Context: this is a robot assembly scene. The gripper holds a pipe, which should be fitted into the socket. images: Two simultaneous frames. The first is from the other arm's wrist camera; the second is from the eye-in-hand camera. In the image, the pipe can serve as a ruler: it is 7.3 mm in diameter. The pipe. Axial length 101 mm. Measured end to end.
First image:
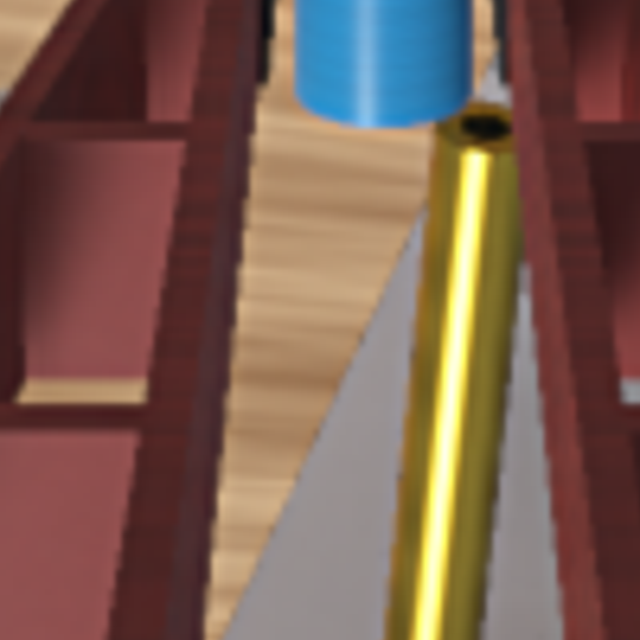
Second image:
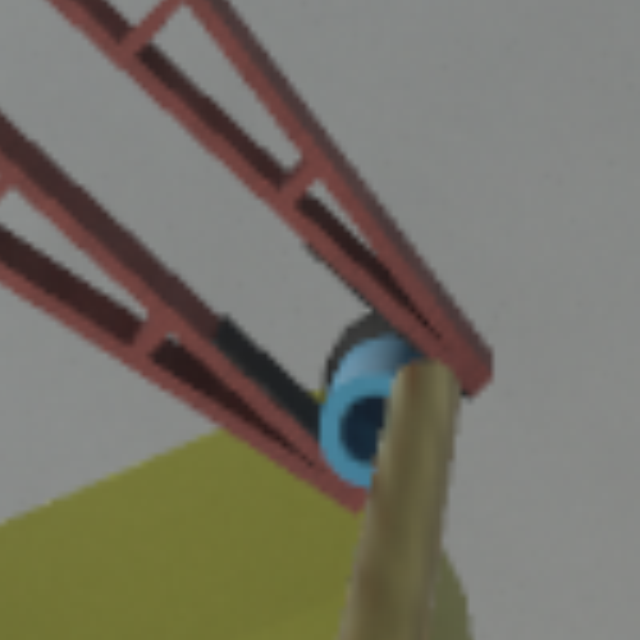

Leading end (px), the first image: (485, 127)
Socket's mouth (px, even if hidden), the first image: (384, 87)
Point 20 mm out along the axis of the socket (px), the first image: (384, 356)
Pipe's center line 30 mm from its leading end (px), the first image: (446, 504)
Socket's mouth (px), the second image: (378, 431)
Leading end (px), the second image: (425, 393)
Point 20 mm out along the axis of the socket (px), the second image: (363, 481)
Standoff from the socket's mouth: 3.1 mm
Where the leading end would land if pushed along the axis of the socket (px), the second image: (427, 386)
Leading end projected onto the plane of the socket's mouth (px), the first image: (485, 85)

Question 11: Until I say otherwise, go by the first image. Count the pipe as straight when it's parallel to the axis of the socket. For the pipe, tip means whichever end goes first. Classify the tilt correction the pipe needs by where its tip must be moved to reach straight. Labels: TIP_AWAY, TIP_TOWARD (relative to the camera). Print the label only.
TIP_AWAY

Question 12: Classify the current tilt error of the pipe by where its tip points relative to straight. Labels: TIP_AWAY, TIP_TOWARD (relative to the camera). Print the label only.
TIP_TOWARD

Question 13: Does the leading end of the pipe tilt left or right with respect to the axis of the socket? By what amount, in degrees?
Right, 5 degrees

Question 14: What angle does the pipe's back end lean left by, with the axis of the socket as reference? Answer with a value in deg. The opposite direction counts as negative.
5

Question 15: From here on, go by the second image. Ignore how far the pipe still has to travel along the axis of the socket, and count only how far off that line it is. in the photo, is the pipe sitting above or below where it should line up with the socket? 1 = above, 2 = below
1

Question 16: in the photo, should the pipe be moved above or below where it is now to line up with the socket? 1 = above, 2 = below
2
